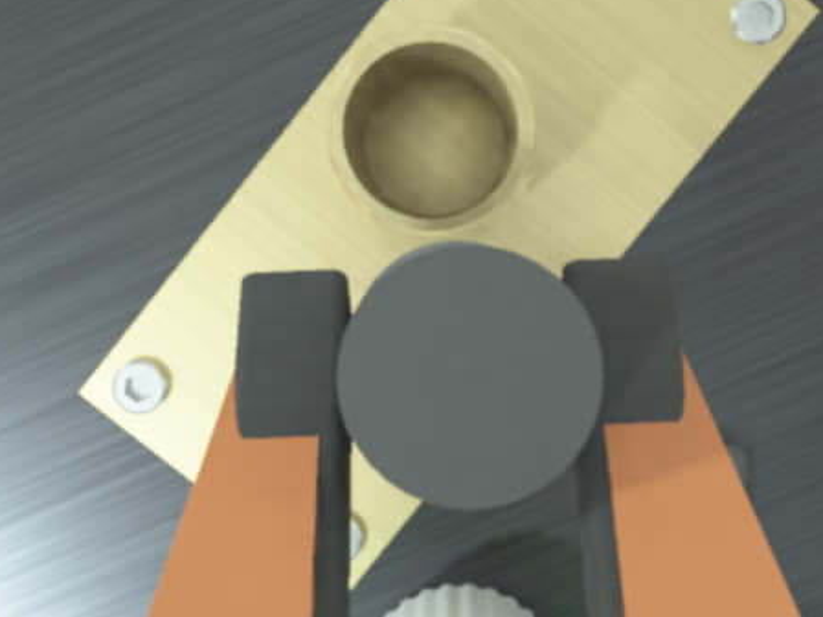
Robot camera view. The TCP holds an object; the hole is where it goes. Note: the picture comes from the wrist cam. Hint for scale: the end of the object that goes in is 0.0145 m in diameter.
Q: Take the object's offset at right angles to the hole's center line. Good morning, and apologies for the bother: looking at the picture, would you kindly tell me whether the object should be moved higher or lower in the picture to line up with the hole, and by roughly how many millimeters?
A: Higher, by 15.5 mm
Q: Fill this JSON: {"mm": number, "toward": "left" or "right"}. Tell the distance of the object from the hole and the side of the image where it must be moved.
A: {"mm": 1.4, "toward": "left"}
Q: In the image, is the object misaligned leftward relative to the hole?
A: No
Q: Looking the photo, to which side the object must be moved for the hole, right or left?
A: Left
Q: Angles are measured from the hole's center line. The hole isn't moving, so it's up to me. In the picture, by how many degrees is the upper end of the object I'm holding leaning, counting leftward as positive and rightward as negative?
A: -2°
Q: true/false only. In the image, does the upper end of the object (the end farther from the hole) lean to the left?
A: false
